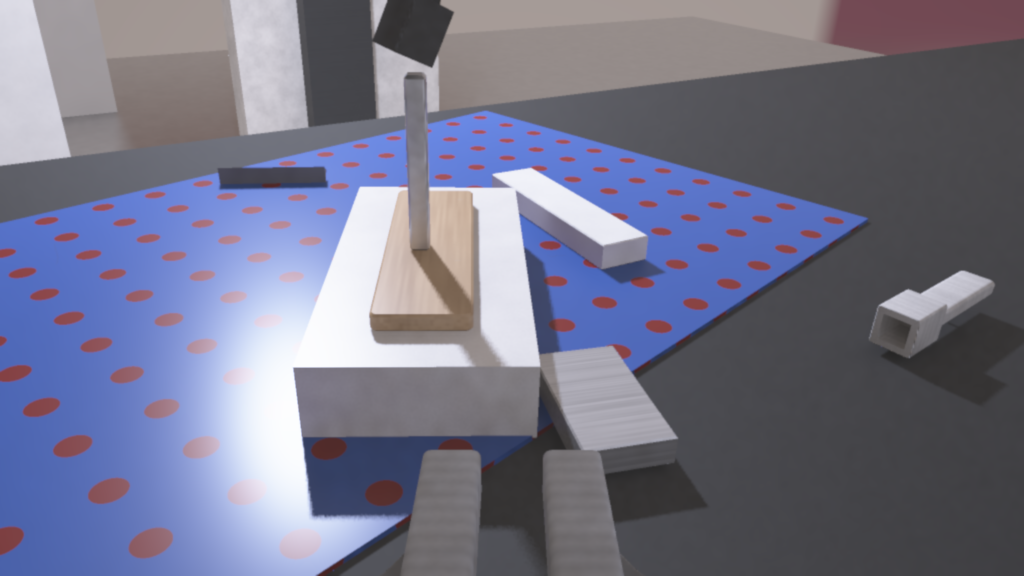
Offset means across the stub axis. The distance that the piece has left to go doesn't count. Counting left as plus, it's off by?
4.3 mm

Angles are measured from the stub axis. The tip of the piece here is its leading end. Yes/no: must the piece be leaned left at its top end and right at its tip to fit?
yes

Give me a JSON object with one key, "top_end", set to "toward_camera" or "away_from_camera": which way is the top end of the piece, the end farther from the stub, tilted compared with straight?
{"top_end": "away_from_camera"}

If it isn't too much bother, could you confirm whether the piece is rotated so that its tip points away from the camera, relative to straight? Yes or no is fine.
No
